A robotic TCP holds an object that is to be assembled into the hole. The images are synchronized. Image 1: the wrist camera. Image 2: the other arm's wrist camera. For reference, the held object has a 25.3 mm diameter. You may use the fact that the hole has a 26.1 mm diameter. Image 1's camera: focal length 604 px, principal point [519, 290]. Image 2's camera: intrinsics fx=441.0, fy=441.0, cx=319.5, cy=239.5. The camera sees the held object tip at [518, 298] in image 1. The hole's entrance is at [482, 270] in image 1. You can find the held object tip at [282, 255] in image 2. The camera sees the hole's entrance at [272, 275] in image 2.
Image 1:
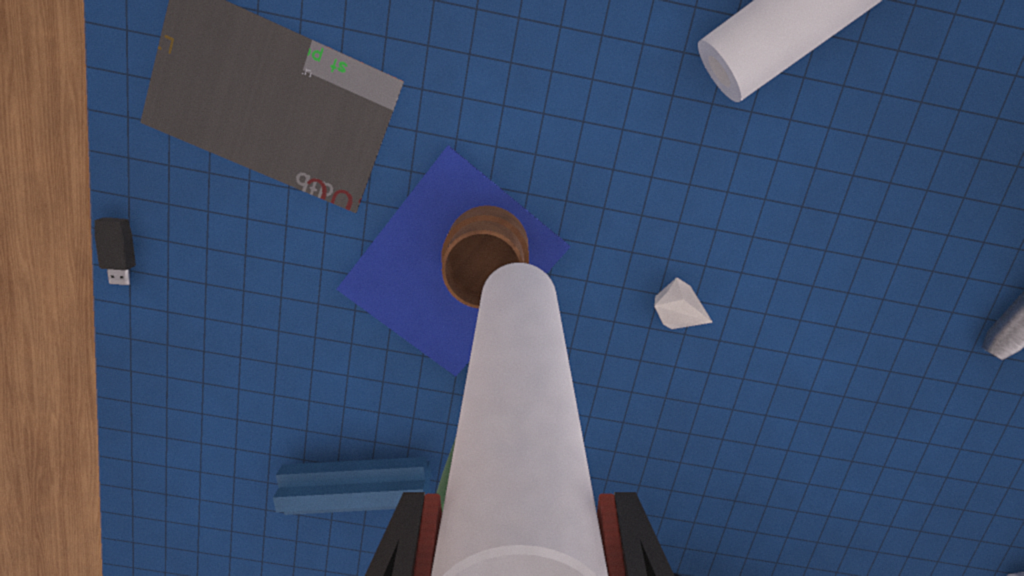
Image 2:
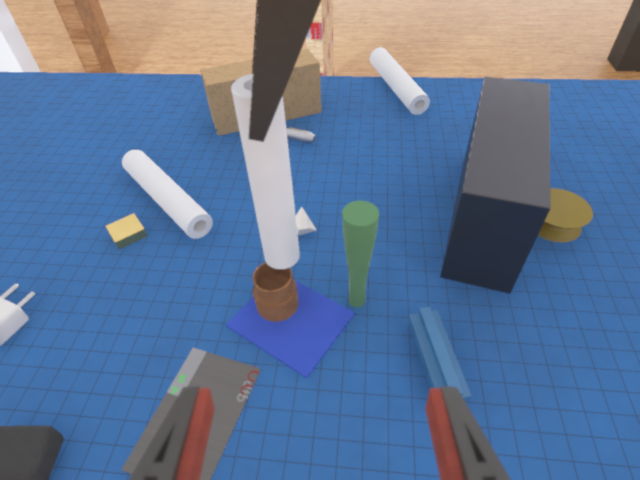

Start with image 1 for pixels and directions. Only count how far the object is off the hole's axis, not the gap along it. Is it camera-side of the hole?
No.

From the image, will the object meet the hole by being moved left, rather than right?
Yes

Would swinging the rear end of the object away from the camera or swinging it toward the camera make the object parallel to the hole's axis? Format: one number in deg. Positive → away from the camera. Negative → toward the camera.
0

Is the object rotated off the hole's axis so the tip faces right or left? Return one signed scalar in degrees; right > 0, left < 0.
0
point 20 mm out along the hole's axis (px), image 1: [479, 288]
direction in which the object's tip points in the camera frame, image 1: [0.00, -0.32, 0.95]
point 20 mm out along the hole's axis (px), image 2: [269, 257]
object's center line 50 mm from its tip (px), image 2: [274, 204]
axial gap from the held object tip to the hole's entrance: 7 mm
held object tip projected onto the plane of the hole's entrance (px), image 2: [283, 261]
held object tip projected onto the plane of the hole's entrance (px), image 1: [518, 292]
